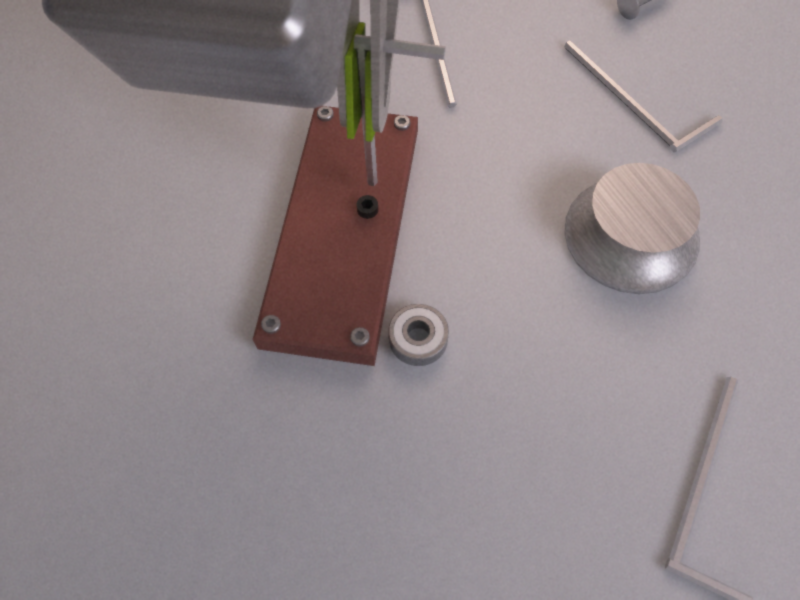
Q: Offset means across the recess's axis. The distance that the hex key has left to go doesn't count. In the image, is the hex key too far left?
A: No
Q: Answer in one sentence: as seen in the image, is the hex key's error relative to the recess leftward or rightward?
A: Its error is rightward.
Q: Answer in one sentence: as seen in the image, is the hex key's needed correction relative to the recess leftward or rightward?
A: Its needed correction is leftward.
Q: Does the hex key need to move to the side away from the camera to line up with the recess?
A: No
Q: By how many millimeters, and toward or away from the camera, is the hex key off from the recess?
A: 5.8 mm away from the camera.
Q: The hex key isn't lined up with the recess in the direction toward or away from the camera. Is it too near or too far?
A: Too far
